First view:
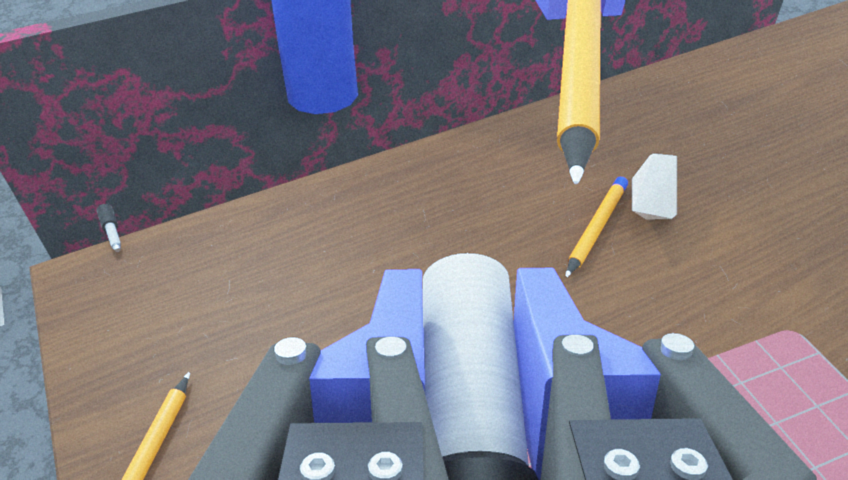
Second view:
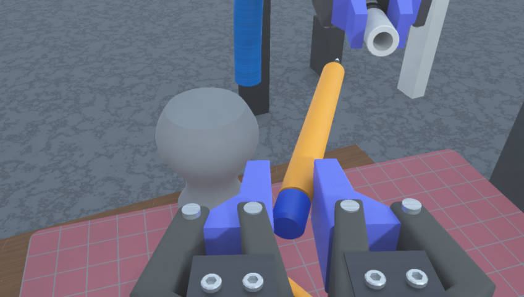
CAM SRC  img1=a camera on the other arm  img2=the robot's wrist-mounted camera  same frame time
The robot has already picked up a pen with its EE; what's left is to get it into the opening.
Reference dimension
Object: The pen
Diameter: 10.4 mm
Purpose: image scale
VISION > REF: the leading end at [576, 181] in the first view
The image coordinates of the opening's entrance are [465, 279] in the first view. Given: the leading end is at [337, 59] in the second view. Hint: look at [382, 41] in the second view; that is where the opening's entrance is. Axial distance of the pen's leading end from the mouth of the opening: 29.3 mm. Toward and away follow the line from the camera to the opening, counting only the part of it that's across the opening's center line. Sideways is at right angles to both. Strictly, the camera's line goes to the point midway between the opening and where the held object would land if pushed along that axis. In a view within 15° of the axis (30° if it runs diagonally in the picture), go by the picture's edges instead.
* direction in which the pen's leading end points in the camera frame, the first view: [-0.18, 0.71, -0.67]
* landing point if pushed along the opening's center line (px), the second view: [333, 41]

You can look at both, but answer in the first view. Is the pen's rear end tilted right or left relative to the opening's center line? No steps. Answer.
right

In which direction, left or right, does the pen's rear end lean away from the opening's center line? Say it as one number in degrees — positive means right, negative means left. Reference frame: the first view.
+10
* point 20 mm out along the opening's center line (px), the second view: [389, 53]
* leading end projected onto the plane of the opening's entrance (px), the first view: [597, 280]

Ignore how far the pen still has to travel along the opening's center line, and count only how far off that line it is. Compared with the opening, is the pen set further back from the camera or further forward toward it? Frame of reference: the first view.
Further back
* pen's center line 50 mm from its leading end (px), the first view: [581, 68]
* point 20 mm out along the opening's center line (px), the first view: [461, 210]
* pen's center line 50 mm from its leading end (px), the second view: [323, 105]

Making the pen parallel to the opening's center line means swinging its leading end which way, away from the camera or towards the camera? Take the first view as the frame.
away

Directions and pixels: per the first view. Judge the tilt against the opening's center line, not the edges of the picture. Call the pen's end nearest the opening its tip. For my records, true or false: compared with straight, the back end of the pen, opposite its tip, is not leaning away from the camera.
False

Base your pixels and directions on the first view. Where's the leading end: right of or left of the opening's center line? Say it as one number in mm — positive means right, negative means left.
+27.0

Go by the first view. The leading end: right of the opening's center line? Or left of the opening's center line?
right

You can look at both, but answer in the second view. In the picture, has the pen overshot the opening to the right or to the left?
It has overshot to the left.
